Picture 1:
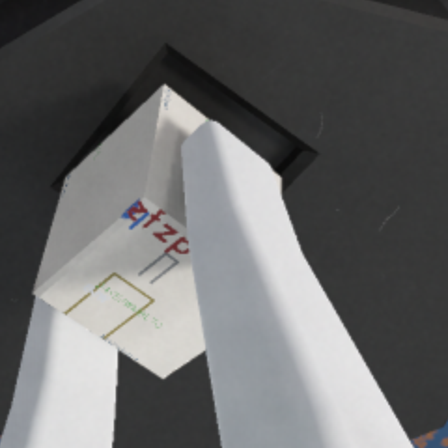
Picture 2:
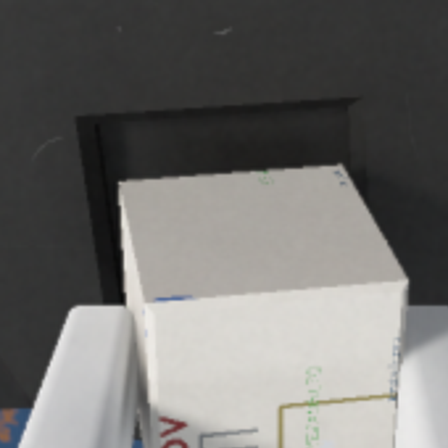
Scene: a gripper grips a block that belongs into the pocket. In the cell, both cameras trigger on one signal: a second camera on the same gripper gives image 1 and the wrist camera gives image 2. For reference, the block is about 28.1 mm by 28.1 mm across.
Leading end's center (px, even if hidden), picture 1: (171, 174)
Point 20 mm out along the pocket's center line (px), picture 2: (226, 312)
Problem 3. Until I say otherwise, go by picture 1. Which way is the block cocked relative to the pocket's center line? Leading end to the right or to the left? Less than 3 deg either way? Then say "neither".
Right
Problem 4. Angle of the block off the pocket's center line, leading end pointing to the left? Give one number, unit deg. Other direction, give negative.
-7
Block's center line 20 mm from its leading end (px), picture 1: (161, 245)
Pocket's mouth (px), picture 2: (230, 235)
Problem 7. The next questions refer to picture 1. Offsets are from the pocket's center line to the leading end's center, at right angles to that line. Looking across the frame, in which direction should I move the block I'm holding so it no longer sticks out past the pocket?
To the right.
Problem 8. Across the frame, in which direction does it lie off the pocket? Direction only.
left
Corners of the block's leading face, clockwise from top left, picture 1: (72, 174), (165, 87), (274, 174), (177, 250)
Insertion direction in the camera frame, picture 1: [0.02, -0.53, 0.85]
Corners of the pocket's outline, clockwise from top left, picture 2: (92, 129), (349, 112), (356, 333), (124, 346)
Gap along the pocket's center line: 4 mm
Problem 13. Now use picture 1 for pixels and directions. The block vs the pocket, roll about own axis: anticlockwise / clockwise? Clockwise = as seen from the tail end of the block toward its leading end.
Clockwise
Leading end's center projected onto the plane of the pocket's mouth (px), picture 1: (171, 163)
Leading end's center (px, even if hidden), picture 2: (232, 269)
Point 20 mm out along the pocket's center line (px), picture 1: (186, 226)
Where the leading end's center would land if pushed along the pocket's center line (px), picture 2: (232, 254)
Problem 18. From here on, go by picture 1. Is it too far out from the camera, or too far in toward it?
Too far in toward the camera, 2 mm.
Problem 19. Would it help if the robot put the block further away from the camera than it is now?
Yes
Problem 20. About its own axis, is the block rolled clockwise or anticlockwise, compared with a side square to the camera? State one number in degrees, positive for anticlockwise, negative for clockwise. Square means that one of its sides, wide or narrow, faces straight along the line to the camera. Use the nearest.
-35
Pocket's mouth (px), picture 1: (183, 170)
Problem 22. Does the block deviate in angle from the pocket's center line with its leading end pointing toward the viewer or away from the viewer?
Toward
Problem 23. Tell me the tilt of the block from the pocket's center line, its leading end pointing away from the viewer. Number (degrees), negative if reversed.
-8
